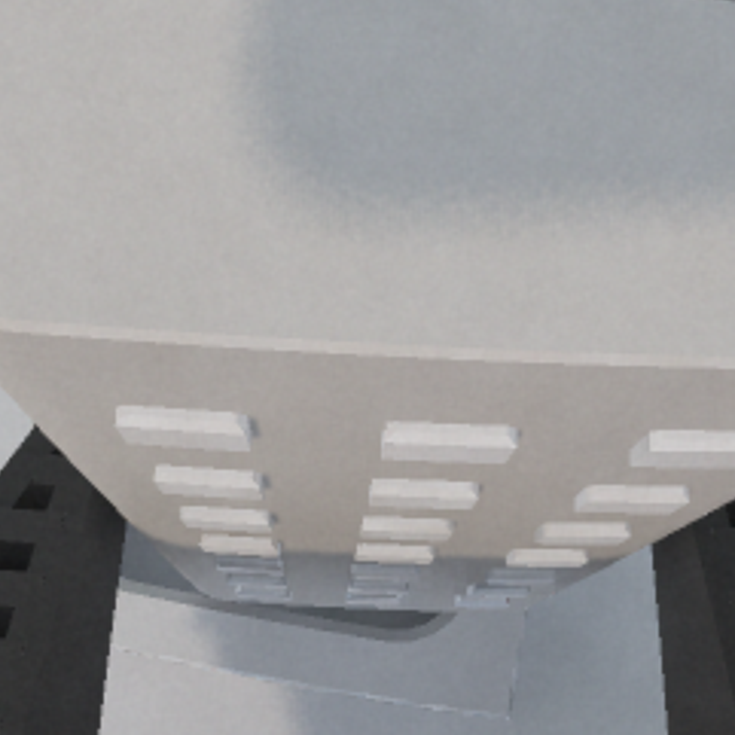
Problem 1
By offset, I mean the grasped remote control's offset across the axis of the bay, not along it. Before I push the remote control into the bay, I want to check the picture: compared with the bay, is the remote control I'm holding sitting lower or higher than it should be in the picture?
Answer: lower
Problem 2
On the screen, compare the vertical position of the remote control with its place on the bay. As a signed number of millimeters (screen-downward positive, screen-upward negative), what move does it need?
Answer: -1 mm
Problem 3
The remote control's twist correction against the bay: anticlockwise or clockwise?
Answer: The twist correction is clockwise.
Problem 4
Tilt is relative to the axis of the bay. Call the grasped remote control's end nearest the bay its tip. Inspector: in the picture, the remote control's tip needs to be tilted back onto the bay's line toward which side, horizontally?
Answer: Right
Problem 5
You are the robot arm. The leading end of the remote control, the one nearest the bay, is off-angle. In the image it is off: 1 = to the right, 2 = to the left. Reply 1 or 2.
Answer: 2
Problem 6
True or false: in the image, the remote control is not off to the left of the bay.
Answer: True
